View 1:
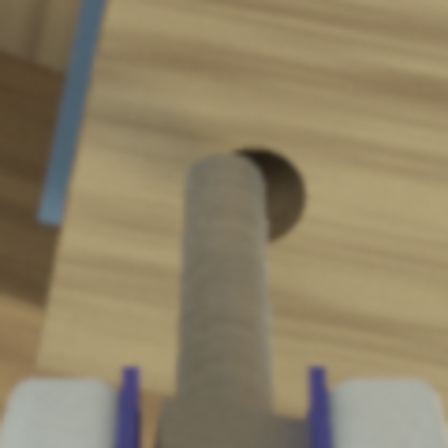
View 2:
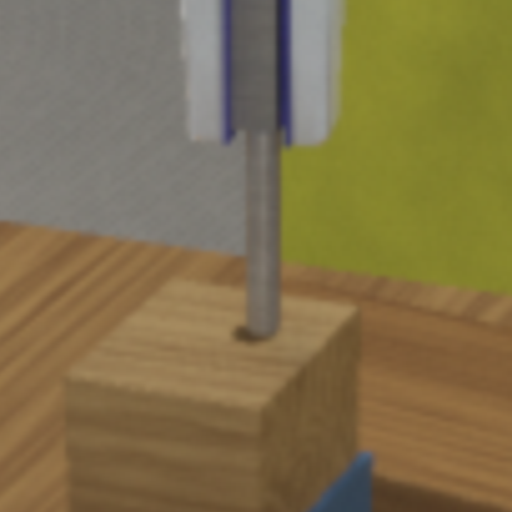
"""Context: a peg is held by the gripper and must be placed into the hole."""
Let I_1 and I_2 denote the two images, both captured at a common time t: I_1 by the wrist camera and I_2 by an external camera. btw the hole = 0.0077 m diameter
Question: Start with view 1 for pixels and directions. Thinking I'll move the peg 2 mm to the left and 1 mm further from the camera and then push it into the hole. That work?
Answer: No. That move goes the wrong way. Shift the peg 2 mm to the right and 1 mm further from the camera. Then push it straight in.
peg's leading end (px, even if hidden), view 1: [224, 186]
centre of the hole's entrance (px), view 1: [253, 196]
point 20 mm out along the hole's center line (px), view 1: [258, 329]
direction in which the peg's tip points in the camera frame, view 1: [0.00, -0.27, 0.96]
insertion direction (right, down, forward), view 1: [0.00, -0.27, 0.96]
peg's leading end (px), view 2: [263, 330]
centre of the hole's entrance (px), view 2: [252, 333]
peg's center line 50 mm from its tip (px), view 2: [262, 48]
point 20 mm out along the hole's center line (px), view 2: [252, 224]
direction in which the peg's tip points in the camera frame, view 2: [0.09, 0.84, 0.53]
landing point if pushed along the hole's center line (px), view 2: [263, 337]
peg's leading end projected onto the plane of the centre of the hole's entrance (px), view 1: [224, 178]
